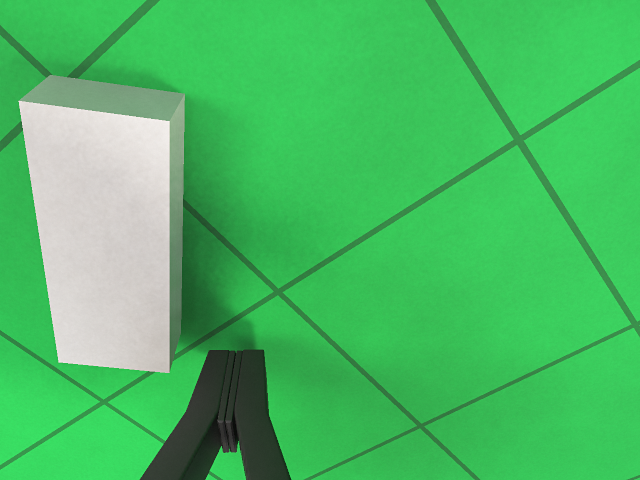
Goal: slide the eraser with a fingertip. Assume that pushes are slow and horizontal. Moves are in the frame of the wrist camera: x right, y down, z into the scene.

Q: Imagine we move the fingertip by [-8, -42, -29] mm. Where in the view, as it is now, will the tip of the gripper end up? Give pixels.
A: [169, 166]

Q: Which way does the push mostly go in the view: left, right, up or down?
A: up

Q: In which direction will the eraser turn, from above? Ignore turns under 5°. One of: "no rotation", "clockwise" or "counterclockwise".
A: counterclockwise
